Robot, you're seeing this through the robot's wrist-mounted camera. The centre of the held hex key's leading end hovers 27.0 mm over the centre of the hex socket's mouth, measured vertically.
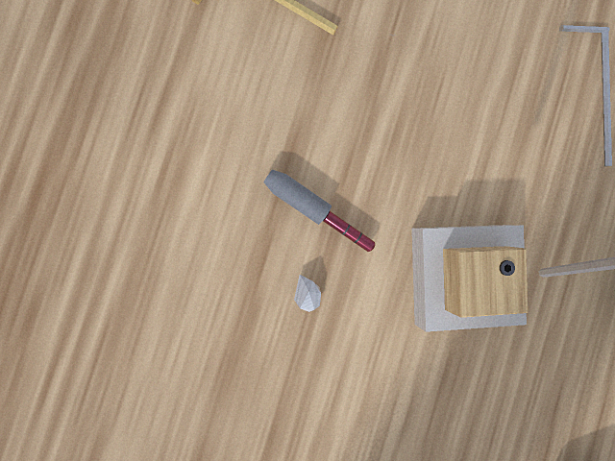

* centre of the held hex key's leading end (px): (542, 272)
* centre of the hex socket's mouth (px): (508, 268)
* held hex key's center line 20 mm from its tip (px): (572, 268)
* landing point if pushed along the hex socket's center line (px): (499, 264)

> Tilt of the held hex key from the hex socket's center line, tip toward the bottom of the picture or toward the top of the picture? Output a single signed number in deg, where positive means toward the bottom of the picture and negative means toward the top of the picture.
10

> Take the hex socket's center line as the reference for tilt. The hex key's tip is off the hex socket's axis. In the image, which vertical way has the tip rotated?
Down

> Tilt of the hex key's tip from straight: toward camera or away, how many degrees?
Away, 14°

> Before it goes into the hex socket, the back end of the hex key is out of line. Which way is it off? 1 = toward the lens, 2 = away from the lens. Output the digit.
1

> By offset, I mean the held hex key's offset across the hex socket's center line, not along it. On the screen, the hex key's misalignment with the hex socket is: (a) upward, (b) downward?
(a) upward

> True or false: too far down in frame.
False

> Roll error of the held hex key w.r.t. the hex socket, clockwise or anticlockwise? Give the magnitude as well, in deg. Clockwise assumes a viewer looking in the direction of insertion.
Hard to tell from this view: somewhere between 12 degrees clockwise and 22 degrees anticlockwise. I'd look again from closer, or from another side.

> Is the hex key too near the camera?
Yes

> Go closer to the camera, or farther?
Farther.
